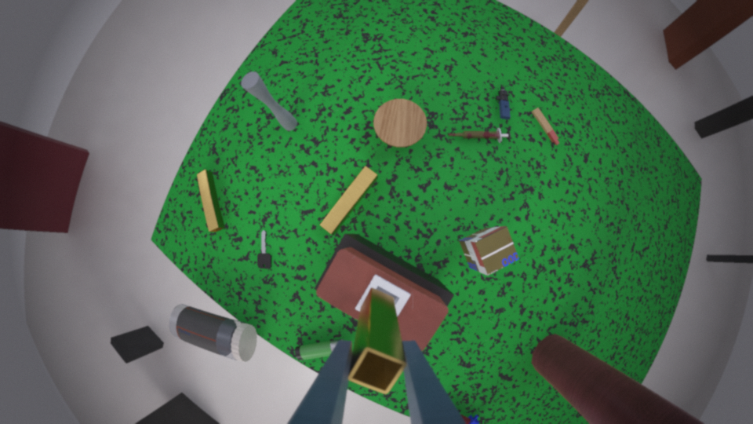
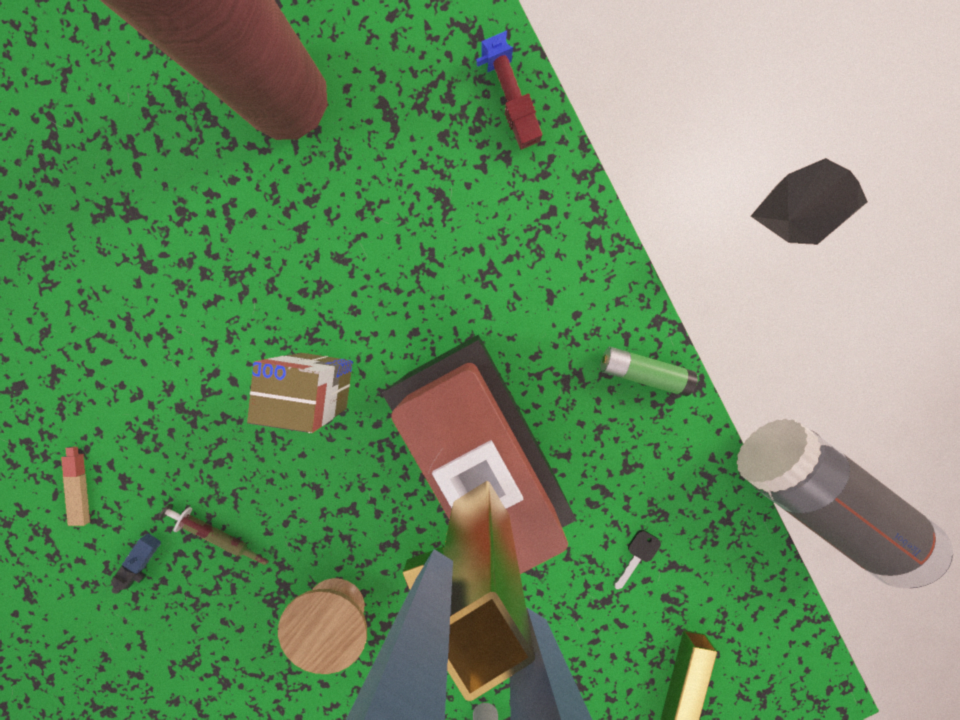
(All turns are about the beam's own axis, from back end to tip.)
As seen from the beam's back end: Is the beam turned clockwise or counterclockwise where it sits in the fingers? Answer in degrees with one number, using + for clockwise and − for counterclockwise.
26
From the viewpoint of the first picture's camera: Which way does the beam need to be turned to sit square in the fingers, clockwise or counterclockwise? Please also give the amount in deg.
Counterclockwise, 26°
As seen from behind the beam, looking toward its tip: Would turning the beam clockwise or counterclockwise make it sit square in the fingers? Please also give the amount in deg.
Counterclockwise, 26°
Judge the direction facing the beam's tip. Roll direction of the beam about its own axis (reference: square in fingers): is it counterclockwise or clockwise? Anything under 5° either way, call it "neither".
Counterclockwise
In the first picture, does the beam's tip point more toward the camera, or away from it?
Away
